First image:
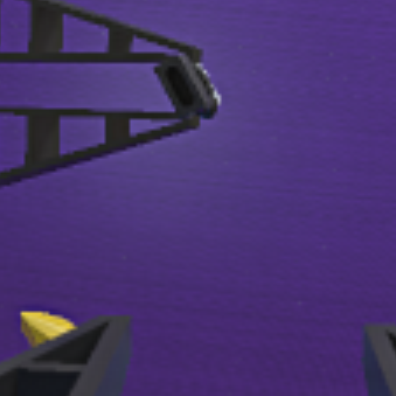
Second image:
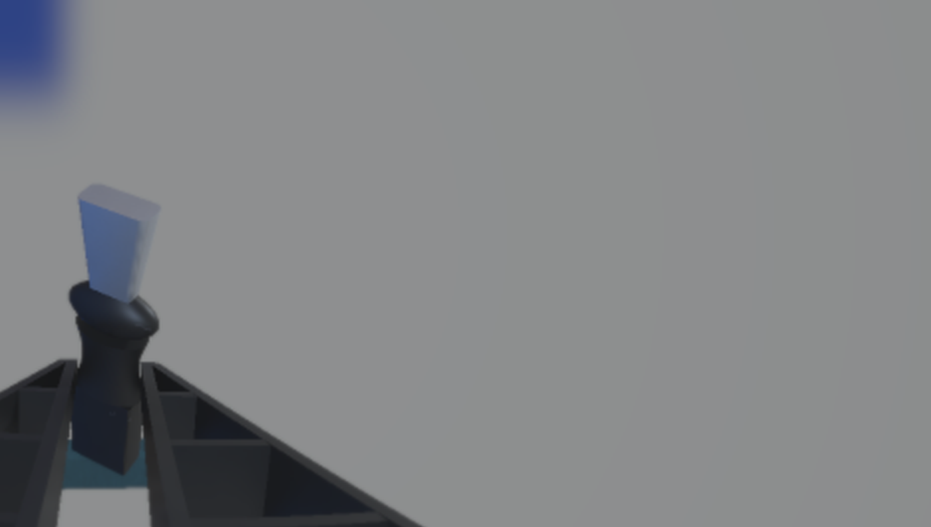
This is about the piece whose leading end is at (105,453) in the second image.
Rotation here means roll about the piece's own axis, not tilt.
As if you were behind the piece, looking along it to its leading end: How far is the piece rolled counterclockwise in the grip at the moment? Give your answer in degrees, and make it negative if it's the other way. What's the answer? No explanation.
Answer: -30

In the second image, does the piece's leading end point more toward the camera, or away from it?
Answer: Away

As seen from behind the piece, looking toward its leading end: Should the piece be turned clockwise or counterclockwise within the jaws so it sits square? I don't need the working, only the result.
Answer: Counterclockwise

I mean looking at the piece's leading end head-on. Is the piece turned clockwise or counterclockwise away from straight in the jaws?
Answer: Counterclockwise
